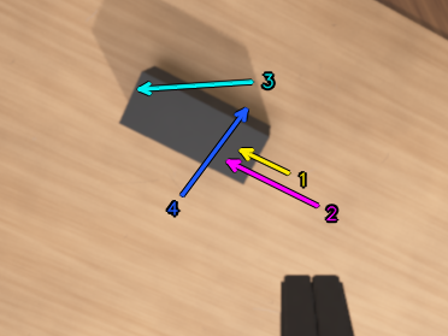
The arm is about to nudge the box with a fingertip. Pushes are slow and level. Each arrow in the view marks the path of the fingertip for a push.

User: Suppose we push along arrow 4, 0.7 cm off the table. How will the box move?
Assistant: It slides, and turns counterclockwise by about 55° (seen from above).
